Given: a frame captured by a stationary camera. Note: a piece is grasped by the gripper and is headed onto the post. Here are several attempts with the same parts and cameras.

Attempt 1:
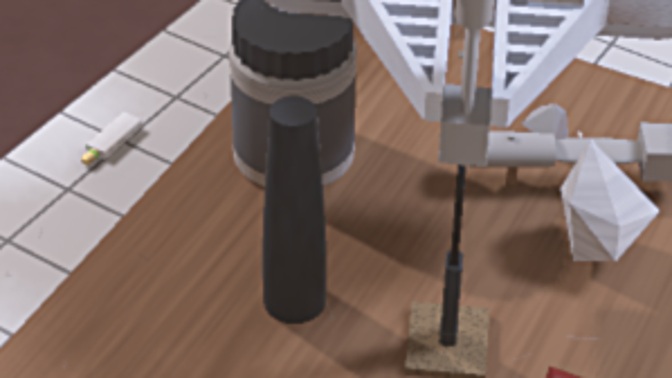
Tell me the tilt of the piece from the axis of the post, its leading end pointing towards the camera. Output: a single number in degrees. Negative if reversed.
0

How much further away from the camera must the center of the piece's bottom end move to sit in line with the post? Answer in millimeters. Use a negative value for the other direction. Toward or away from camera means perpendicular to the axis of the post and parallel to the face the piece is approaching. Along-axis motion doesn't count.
0

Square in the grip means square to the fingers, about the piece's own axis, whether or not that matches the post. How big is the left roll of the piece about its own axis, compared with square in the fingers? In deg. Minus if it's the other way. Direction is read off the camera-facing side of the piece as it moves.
0
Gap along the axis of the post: 8 mm

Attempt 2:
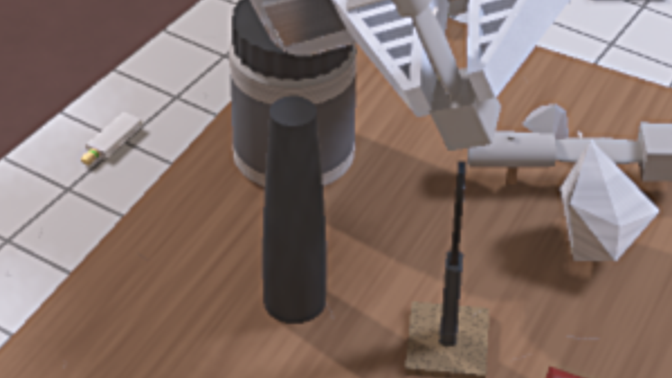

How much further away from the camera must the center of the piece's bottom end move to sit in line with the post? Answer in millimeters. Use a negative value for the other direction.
-1

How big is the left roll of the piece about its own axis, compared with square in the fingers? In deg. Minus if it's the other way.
7
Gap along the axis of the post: 15 mm
